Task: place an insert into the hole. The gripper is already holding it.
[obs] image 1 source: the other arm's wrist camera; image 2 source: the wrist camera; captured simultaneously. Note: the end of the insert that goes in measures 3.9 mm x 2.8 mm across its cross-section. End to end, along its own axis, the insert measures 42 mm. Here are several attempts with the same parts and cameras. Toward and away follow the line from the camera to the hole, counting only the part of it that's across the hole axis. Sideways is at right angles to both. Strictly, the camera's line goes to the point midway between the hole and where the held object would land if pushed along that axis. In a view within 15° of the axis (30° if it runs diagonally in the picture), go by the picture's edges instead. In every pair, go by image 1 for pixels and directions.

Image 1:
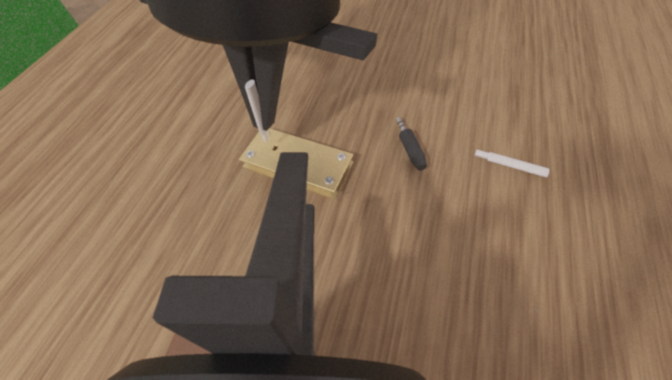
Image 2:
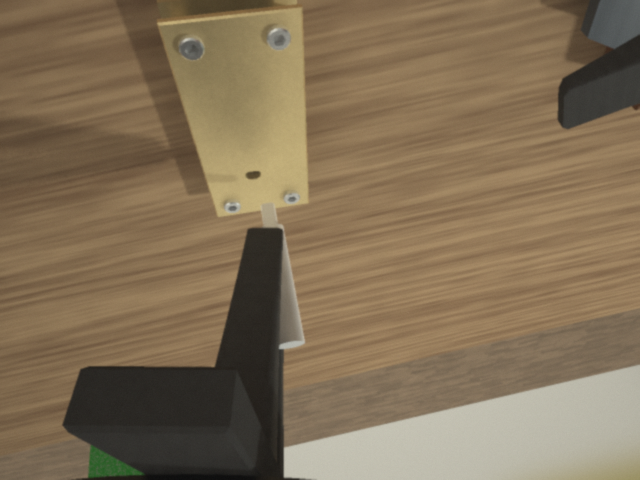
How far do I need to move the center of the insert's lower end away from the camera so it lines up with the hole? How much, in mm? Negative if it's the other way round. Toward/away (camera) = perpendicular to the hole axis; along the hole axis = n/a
0.6

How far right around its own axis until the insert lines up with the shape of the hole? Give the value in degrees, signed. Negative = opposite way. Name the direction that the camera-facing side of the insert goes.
0

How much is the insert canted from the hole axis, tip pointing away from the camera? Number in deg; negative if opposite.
1

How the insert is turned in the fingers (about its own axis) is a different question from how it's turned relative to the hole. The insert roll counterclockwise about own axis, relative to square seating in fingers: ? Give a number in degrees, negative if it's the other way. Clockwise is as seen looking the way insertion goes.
0

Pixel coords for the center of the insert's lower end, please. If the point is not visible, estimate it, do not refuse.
(266, 139)

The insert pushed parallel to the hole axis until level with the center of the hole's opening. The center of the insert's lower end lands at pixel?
(270, 150)

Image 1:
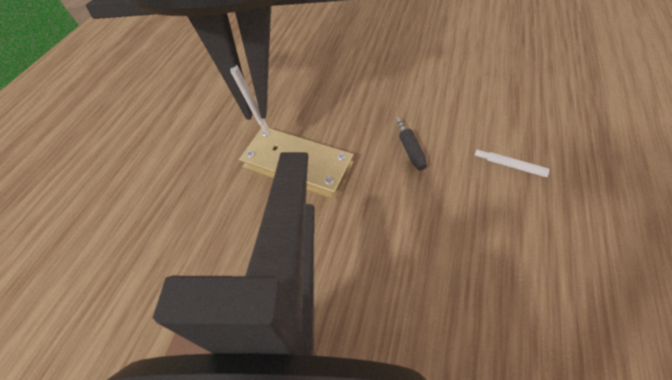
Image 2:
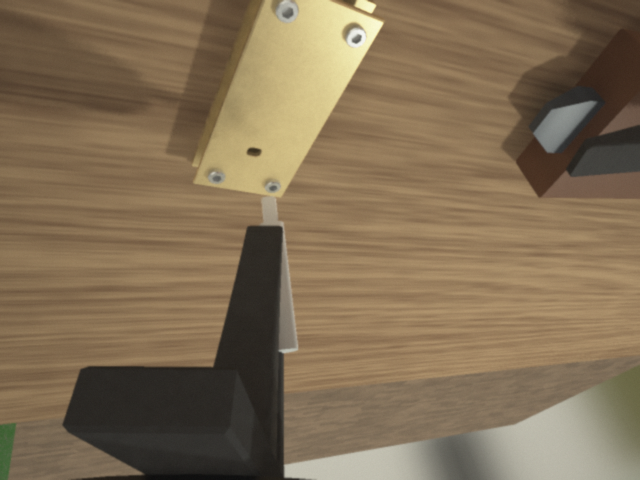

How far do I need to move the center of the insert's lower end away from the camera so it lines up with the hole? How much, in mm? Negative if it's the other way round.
1.0

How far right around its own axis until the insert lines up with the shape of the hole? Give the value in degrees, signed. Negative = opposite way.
-27

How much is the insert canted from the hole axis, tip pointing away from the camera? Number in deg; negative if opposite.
-7

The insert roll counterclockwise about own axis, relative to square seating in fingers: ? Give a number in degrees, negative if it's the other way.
0

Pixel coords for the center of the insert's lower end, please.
(266, 130)

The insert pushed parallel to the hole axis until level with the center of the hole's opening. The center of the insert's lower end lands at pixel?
(273, 149)

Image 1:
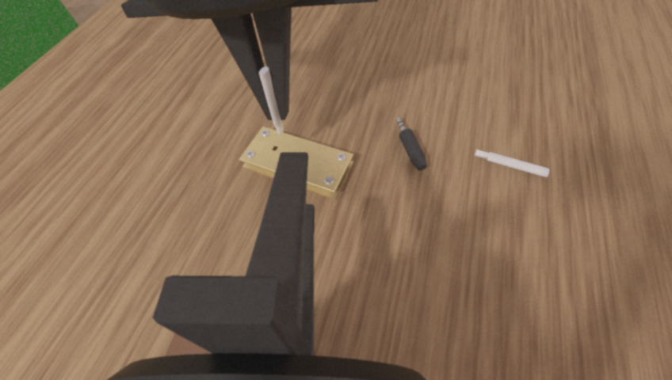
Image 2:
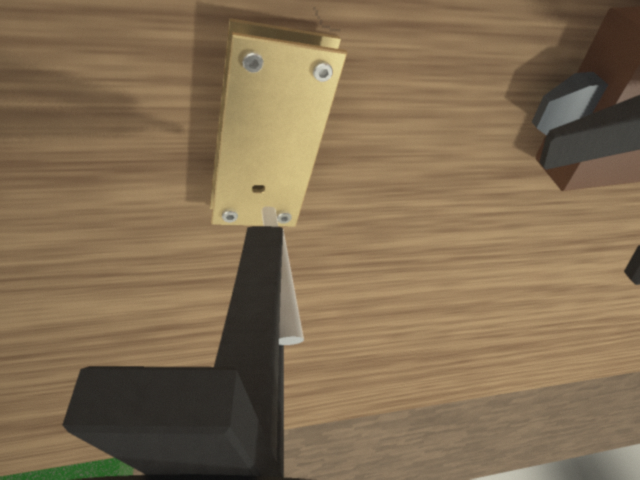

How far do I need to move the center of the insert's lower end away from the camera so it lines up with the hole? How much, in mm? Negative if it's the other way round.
4.7

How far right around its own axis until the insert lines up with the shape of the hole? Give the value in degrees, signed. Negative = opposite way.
-1

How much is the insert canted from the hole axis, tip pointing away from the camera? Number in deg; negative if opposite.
-1

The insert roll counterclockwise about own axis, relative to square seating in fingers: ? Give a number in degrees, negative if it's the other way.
-15

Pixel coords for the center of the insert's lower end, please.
(280, 131)

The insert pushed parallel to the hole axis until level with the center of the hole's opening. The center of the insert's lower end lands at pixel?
(286, 150)
